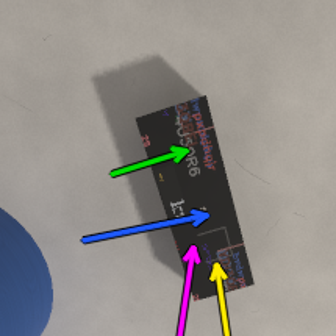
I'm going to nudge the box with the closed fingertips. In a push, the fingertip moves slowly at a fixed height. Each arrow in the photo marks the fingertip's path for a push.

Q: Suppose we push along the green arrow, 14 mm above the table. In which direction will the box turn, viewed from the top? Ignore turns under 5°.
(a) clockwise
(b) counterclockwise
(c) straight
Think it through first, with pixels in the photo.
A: The push goes from (112, 174) to (186, 150).
In the photo, it goes mostly right.
The center of mass is at (200, 204).
The push's line passes above the center of mass.
Pushing right, above the center of mass, turns it clockwise.
Answer: a
